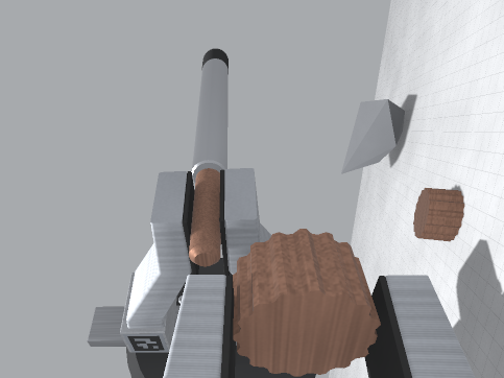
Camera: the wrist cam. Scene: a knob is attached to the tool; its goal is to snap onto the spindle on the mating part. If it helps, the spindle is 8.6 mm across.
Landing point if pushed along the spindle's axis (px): (292,252)
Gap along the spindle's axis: 8 mm
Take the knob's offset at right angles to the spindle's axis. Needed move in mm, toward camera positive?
-2 mm
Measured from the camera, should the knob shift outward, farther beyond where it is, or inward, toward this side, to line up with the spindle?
Outward
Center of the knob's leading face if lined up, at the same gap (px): (203,284)
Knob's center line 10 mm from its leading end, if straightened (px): (300,311)
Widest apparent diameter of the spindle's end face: 20 px
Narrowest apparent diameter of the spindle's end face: 13 px
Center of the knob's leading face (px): (295,277)
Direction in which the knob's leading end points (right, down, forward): [0.04, -0.68, 0.73]
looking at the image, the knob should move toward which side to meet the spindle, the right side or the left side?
the left side
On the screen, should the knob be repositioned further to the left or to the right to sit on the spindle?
It should be repositioned further to the left.
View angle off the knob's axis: 47°
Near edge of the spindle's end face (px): (203,253)
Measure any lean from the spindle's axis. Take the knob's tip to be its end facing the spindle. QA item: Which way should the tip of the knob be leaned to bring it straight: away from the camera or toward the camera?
The tip should be leaned 5° toward the camera.
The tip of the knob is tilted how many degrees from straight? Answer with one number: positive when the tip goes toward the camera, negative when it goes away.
-5°
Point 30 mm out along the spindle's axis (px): (198,364)
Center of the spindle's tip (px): (204,260)
